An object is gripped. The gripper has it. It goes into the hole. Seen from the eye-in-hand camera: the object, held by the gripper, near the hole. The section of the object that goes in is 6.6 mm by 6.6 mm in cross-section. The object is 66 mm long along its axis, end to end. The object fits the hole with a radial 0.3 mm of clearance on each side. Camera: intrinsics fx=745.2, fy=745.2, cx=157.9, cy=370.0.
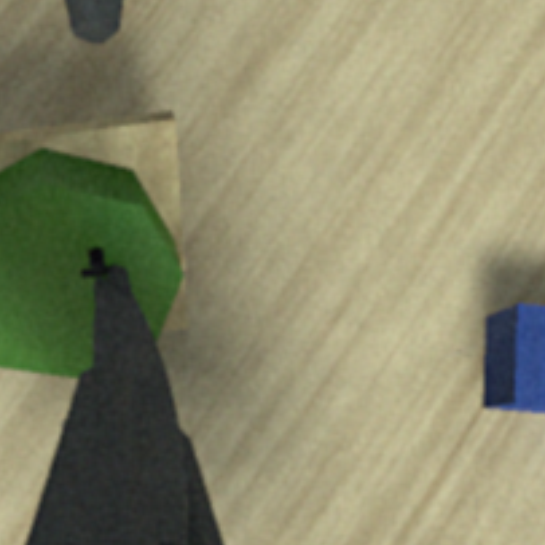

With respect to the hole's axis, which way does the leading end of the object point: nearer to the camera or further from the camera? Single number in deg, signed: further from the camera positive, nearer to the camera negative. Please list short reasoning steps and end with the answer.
Leading end at (113, 276)
50 mm back along its center line: (147, 461)
If it were straight, that would be at (143, 461)
The difference has a component of 0.2 px further from the camera
At about 4.16 px/mm, that's 0.2 / 4.16 = 0.0 mm
Its back end leans asin(0.0 / 50) = 0° that way
=> 0

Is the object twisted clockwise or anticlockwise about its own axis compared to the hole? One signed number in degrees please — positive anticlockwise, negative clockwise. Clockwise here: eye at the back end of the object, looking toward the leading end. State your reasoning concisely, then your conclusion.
Across its leading end, its midline runs from (100, 271) to (126, 281)
Matched to the hole, that would run from (99, 278) to (127, 274)
So it's rolled about 34° clockwise
=> -34

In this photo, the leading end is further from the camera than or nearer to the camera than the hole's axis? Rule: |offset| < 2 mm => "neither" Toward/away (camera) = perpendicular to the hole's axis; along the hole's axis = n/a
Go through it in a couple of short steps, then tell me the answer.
Leading end at (113, 276), hole at (97, 262)
Gap along the axis ≈ 0.7 mm
Pushed straight in, it lands at (113, 274)
Its miss has a component of 14.6 px further from the camera
Scale that way ≈ 4.07 px/mm
Offset = 14.6 / 4.07 = 3.6 mm
=> Further

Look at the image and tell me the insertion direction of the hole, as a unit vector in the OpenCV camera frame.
[-0.14, -0.67, 0.73]

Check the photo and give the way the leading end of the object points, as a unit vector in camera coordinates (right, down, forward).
[-0.15, -0.67, 0.73]
